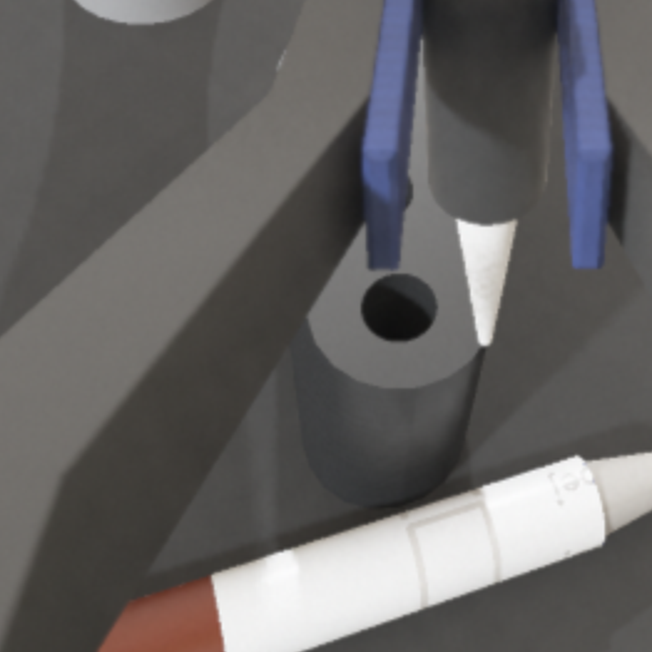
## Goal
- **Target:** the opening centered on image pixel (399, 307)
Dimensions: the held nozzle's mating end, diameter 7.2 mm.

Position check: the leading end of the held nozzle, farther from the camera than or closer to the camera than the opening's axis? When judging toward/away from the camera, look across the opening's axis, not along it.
Closer
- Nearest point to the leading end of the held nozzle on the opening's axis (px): (400, 301)
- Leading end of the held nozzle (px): (485, 339)
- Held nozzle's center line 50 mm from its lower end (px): (489, 59)
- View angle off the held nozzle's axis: 28.3°
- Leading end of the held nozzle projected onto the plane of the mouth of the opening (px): (483, 345)
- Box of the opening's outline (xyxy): [360, 273, 437, 342]
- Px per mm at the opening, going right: 8.7
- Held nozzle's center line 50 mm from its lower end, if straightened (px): (547, 67)
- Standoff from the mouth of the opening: 1.4 mm
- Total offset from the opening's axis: 10.8 mm
